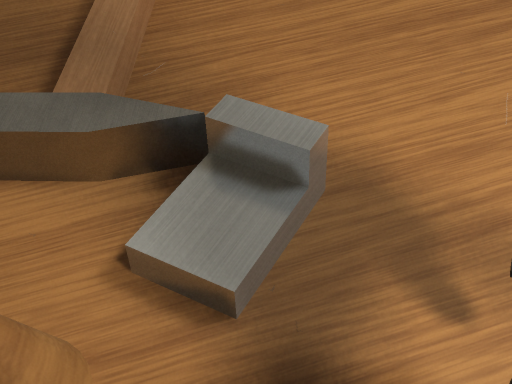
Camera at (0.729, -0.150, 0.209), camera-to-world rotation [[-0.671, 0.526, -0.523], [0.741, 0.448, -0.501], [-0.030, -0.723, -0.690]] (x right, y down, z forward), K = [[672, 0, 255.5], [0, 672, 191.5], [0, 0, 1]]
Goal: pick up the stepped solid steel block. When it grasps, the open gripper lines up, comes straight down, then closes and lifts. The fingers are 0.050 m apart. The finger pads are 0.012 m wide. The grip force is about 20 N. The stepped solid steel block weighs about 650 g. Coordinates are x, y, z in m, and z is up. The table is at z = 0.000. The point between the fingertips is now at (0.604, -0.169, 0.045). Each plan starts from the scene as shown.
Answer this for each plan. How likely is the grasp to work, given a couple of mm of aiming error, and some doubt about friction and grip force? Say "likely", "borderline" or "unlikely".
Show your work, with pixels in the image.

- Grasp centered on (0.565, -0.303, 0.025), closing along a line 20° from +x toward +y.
Open fingertips: (238, 178) and (281, 109)
Their height above the table: 0.025 m
Way in: clear.
The fingers overlap it by 0.012 m from their tips.
Width at the pads: 0.018 m
Once gripped, the pads press on it about 5° from head-on.
Weight: about 650 g
Center of mass: (240, 198), 0.024 m horizontally from the middle of where it's gripped
The pads can hold that.
Answer: likely

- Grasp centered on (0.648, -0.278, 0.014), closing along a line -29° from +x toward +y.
Open fingertips: (89, 328) and (225, 288)
Their height above the table: 0.014 m
Way in: a finger hits the stepped solid steel block at (225, 272).
Answer: unlikely

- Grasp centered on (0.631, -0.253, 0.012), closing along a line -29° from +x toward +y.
Open fingertips: (175, 339) and (308, 299)
Their height above the table: 0.012 m
Way in: clear.
Between the pads: nothing. They close 0.003 m to the side of it.
Answer: unlikely
